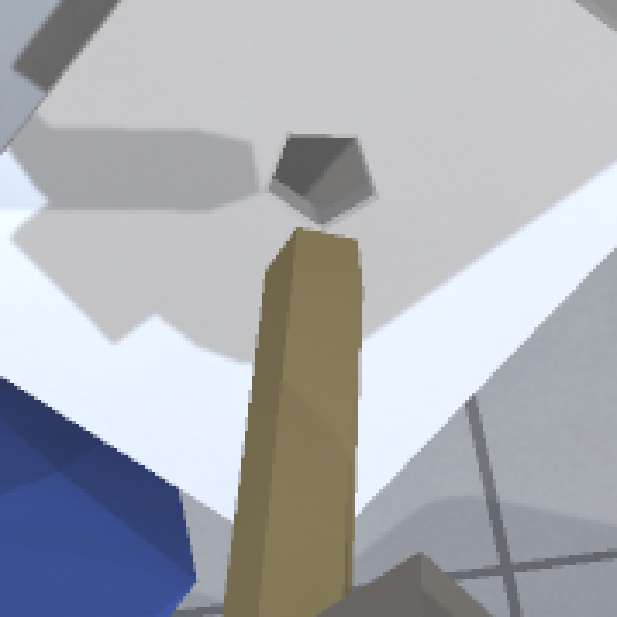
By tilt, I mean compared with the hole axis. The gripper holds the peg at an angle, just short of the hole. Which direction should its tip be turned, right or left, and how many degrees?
Right, 2 degrees

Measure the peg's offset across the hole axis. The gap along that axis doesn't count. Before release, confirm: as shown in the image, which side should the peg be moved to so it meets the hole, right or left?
Left

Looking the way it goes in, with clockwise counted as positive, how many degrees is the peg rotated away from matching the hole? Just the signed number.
+12

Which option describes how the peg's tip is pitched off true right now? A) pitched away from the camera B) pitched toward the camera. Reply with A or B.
B

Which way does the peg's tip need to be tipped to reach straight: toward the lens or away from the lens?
Away from the lens, by 5°.

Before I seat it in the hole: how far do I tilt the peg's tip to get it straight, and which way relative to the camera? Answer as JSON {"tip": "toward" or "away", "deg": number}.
{"tip": "away", "deg": 5}
